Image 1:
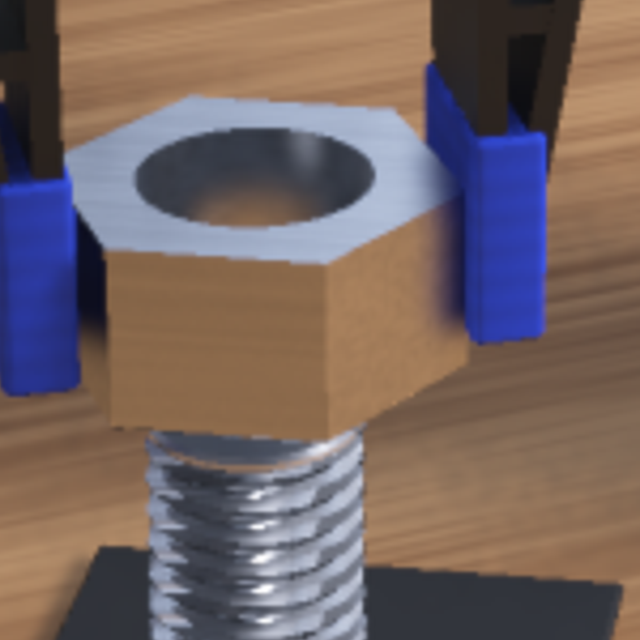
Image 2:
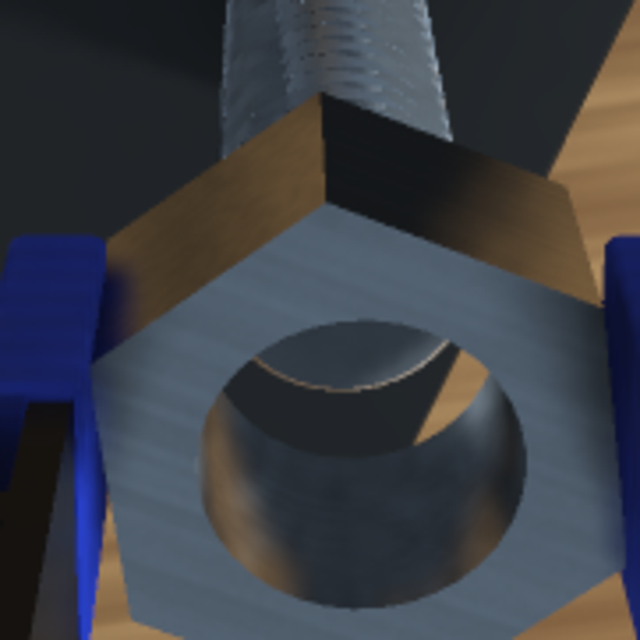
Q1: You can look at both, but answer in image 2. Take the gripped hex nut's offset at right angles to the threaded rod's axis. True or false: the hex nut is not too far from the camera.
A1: False
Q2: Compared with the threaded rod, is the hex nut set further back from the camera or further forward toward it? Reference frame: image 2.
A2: Further back
